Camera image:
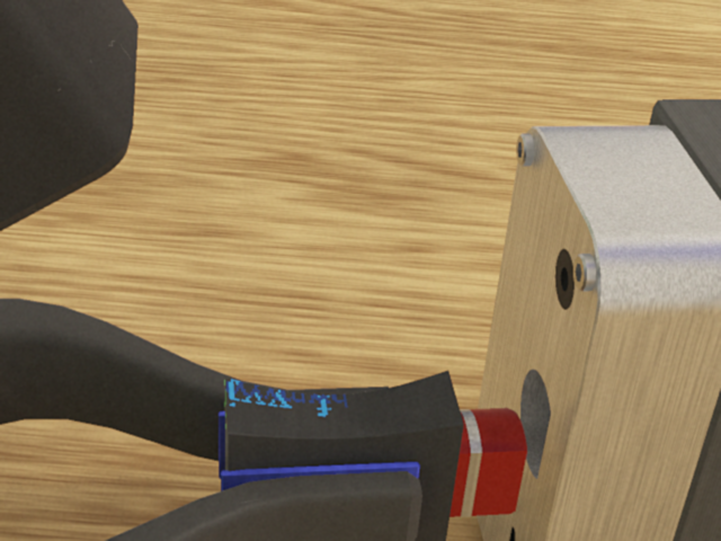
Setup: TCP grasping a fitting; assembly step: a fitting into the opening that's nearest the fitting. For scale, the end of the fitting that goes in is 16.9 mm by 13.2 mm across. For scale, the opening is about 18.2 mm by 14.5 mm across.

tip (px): [514, 460]
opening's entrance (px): [535, 424]
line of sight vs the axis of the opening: 73.7°
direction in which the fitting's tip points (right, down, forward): [0.99, -0.02, 0.14]
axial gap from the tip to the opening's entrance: 5.7 mm
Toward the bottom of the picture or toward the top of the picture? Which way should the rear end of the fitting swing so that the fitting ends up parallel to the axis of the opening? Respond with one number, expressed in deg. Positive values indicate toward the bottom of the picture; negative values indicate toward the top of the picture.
0.3
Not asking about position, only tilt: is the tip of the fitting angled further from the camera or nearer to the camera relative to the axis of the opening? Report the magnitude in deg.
nearer, 0.2°
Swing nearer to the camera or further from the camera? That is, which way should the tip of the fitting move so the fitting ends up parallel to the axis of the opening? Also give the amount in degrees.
further, 0.2°
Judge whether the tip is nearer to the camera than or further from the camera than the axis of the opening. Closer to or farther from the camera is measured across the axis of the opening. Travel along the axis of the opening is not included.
nearer
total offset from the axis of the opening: 8.5 mm
